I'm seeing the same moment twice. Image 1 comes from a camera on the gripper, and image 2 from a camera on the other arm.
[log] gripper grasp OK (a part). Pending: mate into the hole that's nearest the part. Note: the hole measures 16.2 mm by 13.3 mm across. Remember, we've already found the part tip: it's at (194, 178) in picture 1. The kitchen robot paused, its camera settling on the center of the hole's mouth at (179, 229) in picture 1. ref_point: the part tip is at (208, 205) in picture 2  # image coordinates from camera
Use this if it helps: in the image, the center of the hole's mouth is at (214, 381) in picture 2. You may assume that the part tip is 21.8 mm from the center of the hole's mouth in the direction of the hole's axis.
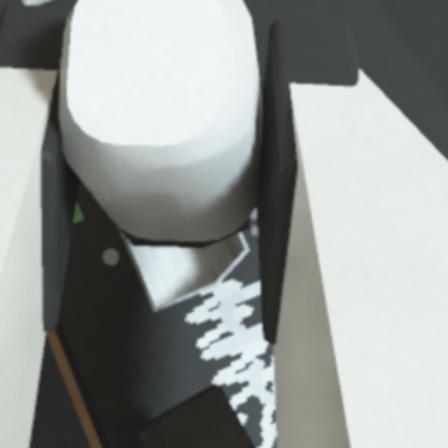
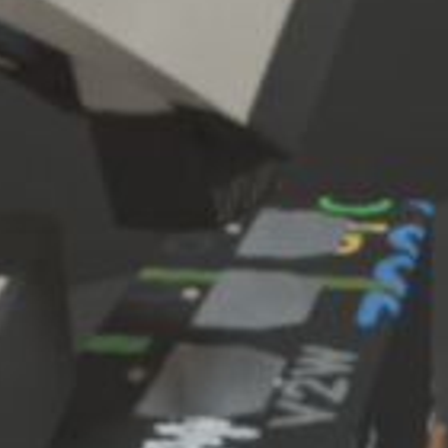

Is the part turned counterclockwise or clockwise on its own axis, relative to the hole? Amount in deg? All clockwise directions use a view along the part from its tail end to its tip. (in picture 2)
26 deg clockwise
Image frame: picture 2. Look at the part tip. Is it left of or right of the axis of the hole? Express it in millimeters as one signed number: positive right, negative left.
+1.1
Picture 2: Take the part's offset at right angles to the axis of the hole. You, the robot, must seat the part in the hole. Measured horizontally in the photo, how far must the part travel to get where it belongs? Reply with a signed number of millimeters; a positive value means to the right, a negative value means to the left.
-1.1 mm
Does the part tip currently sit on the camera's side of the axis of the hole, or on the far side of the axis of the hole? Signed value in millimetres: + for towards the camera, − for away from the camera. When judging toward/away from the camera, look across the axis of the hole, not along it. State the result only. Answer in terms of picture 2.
+0.4
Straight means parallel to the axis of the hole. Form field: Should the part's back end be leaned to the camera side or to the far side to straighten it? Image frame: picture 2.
The back end should be leaned 3° to the camera side.
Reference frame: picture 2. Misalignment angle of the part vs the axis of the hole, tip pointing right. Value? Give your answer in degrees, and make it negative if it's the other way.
+7
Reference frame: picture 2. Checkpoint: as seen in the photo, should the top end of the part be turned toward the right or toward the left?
right
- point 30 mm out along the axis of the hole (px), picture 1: (186, 161)
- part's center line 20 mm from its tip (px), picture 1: (174, 129)
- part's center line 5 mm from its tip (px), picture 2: (197, 161)
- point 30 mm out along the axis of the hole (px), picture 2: (190, 131)
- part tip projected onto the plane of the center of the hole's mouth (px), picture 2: (224, 381)
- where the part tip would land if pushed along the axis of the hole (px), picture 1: (188, 225)
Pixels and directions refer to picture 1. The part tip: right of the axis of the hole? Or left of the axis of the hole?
right
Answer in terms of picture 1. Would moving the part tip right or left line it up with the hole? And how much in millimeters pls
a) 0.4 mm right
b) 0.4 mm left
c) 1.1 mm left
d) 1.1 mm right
c
